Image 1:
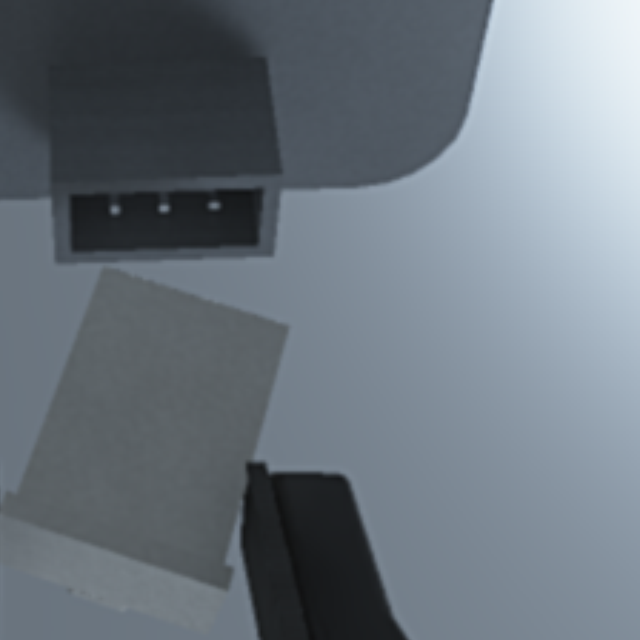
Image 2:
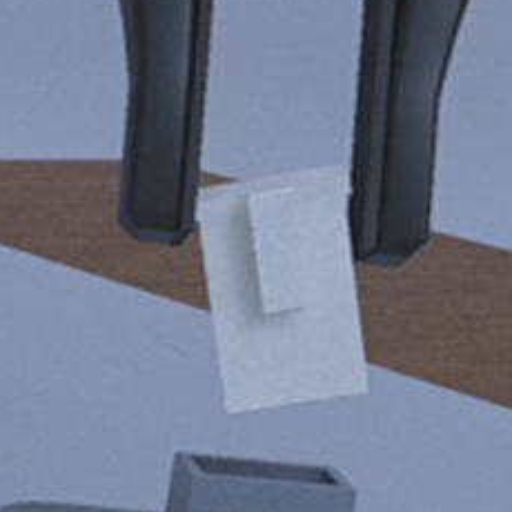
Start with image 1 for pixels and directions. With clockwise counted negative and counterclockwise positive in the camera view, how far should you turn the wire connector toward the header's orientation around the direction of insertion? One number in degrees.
+10°
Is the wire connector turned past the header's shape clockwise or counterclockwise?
clockwise
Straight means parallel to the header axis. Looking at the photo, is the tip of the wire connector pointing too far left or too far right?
It's pointing too far right.
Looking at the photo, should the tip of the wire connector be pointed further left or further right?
It should be pointed further left.
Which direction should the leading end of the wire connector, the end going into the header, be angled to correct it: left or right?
left
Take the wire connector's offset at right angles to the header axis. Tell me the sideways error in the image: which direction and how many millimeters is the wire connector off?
Right, 1.3 mm
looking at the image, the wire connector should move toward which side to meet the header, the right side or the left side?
the left side
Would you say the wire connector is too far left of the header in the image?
No
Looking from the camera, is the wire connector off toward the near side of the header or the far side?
Far side
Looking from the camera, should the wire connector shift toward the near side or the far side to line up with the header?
Near side
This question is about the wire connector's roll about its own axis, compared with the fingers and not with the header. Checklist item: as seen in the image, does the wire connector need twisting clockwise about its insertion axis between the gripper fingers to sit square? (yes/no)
No
